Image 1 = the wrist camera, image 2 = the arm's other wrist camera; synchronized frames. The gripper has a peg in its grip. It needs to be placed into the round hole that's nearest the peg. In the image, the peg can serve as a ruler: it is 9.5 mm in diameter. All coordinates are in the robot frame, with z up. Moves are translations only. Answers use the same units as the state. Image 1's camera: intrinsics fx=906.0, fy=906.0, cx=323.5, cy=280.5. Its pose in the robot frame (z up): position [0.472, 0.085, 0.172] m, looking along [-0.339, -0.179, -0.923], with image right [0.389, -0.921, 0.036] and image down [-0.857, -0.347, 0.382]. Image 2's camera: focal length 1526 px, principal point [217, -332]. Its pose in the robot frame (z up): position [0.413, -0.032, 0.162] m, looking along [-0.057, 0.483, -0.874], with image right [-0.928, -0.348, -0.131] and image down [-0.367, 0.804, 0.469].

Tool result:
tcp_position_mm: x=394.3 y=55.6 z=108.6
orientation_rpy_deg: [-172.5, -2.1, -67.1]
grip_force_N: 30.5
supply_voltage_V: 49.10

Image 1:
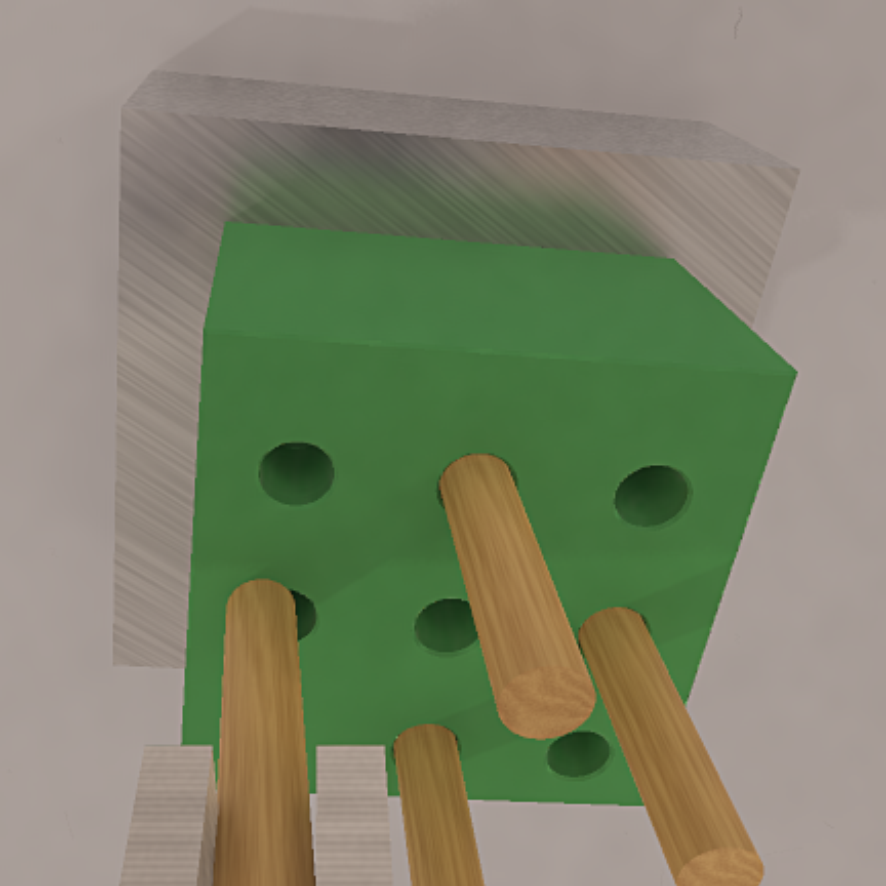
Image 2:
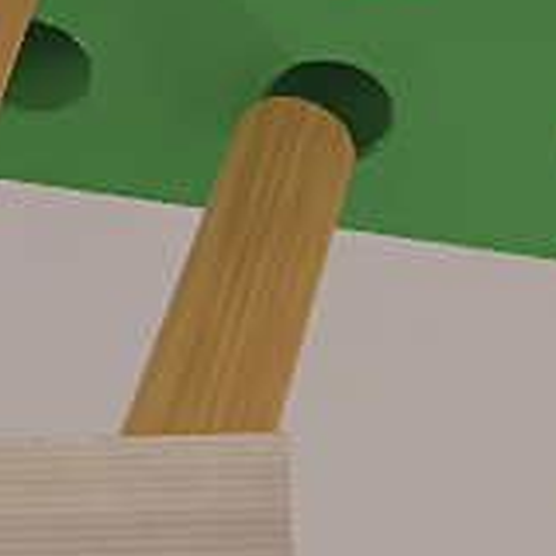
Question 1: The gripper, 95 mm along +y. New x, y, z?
x=394.3 y=150.6 z=108.6
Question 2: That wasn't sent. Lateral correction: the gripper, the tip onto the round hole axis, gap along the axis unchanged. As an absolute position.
x=393.0 y=52.0 z=108.6
